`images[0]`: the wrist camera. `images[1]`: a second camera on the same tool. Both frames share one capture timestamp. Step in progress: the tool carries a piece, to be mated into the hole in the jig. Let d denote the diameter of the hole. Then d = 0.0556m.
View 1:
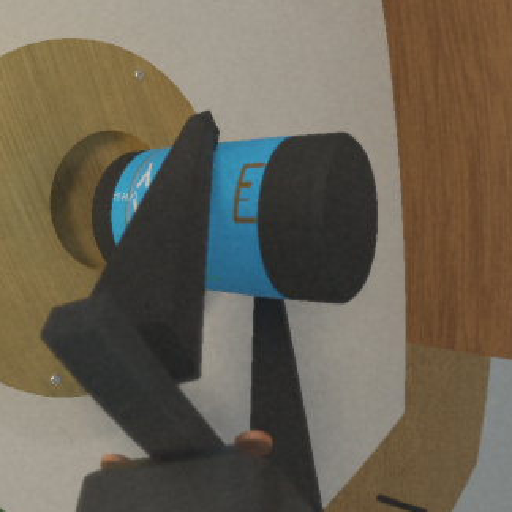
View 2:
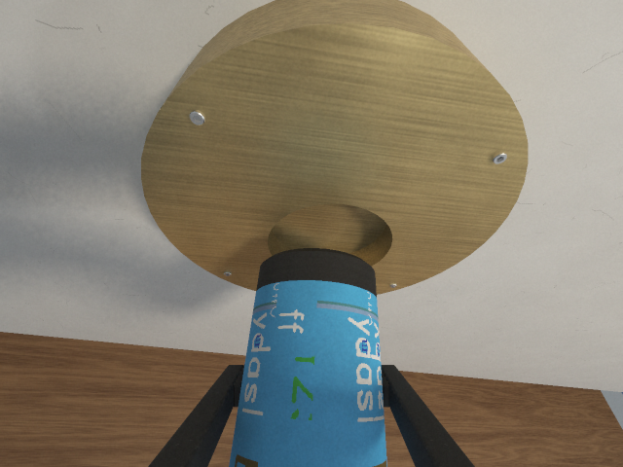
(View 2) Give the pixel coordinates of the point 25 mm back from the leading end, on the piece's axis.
[314, 332]
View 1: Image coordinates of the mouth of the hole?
[114, 201]
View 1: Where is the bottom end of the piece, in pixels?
[138, 215]
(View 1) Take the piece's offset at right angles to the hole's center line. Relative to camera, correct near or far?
Near
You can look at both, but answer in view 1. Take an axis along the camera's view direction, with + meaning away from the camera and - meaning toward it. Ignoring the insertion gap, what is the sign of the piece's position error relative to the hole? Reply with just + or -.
+
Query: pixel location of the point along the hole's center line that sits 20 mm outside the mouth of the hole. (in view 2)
[331, 287]
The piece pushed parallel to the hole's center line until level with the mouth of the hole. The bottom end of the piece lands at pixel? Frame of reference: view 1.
[121, 213]
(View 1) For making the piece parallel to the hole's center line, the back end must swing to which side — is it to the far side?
No
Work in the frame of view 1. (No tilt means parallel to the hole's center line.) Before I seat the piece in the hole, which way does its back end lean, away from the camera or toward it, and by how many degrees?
Away from the camera, by 9 degrees.
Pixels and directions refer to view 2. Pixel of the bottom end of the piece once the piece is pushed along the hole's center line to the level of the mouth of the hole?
[316, 247]
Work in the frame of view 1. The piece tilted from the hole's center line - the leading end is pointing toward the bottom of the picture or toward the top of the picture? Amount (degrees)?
Down, 3°
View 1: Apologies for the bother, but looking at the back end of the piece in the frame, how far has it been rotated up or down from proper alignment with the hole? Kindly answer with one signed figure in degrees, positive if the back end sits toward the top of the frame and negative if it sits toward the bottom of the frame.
+3°
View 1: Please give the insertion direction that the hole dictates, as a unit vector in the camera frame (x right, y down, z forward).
[-0.76, -0.02, 0.65]
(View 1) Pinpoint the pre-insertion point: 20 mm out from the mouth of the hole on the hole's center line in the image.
[143, 203]
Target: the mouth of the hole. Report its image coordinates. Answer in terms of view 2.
[329, 246]
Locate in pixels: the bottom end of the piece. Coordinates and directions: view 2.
[317, 270]
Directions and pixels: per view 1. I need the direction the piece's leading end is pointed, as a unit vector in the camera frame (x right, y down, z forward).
[-0.86, 0.02, 0.52]
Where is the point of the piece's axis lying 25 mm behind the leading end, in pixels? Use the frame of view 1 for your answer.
[188, 216]
